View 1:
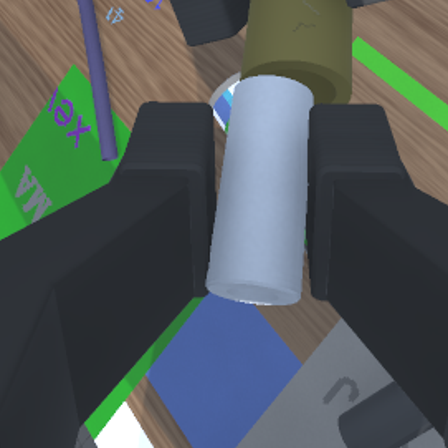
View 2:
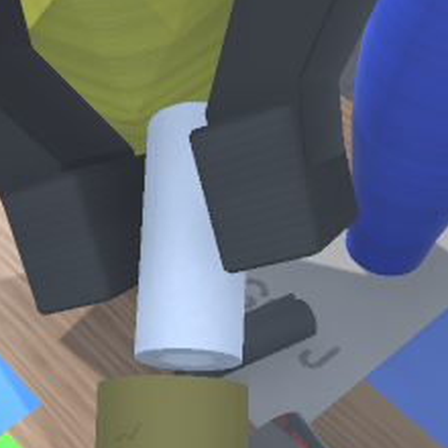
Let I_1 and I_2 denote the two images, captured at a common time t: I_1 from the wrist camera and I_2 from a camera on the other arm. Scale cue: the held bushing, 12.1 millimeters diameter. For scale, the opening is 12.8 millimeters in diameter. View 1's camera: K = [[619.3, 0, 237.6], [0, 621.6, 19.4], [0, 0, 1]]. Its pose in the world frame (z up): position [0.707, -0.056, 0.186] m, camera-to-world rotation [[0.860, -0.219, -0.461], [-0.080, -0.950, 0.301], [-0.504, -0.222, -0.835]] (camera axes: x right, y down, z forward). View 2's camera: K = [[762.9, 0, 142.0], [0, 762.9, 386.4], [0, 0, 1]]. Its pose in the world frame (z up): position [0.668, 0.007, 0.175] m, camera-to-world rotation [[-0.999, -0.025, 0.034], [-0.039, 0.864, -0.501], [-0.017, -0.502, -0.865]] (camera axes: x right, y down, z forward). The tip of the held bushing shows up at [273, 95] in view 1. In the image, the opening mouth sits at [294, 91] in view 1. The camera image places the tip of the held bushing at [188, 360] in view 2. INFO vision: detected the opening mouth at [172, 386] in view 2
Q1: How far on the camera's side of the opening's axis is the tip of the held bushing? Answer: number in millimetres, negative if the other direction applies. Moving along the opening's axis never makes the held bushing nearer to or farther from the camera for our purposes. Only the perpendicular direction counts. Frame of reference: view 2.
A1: +4
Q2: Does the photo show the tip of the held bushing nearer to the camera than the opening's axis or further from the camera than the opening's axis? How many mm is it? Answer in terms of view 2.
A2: nearer, 4 mm
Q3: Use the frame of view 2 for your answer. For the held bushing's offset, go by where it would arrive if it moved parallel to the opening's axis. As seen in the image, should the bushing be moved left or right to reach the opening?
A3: Left
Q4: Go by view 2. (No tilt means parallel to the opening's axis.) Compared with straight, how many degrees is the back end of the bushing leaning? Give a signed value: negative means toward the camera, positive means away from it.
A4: +2°
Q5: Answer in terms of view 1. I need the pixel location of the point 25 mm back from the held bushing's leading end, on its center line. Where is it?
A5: [255, 268]
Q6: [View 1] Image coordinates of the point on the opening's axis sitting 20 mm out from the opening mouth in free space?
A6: [285, 217]
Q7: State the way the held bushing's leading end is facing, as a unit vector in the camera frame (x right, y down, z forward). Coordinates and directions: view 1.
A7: [0.12, -0.82, 0.56]
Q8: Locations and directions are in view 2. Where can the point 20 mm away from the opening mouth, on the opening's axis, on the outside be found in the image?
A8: [176, 222]
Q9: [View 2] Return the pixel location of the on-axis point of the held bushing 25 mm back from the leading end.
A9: [197, 152]
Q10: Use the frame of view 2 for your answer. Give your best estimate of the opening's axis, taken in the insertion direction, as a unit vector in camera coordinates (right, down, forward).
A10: [-0.03, 0.99, -0.14]
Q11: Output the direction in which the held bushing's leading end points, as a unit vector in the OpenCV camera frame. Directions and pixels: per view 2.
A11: [-0.06, 0.98, -0.16]
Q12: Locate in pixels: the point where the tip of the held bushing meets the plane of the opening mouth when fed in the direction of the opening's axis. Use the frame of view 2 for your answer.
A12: [187, 382]
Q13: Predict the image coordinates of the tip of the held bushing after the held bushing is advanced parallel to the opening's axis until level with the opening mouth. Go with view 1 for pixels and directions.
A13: [274, 81]
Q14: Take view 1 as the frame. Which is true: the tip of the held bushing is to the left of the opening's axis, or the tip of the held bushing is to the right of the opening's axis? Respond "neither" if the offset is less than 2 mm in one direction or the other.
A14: left
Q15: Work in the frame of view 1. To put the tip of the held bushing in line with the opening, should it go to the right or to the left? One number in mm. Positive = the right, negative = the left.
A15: +3
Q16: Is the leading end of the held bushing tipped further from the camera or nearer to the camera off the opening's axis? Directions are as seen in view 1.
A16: nearer
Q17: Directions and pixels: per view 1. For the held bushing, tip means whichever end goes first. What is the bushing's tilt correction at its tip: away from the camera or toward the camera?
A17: The tip needs 2° away from the camera.
